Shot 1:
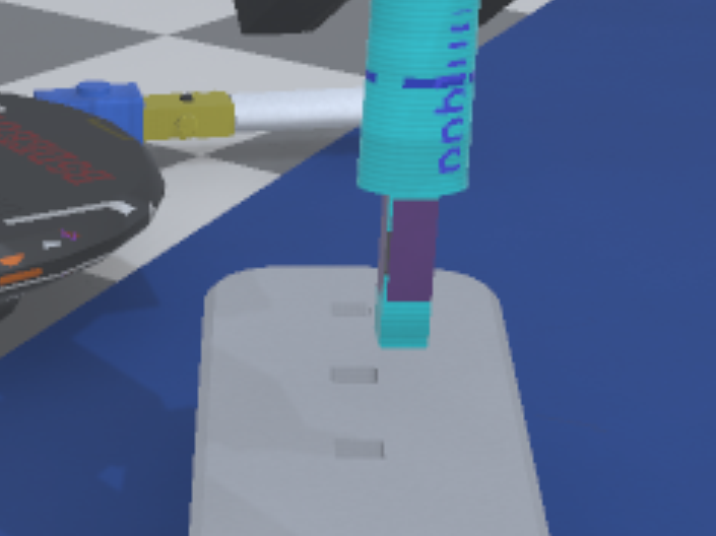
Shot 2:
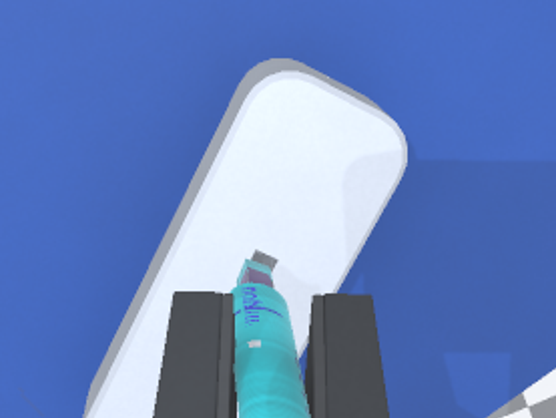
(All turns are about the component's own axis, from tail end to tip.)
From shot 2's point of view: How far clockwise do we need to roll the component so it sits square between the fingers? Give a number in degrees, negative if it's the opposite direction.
-21.5

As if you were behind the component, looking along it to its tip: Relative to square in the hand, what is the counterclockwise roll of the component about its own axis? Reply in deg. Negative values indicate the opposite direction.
-21.5
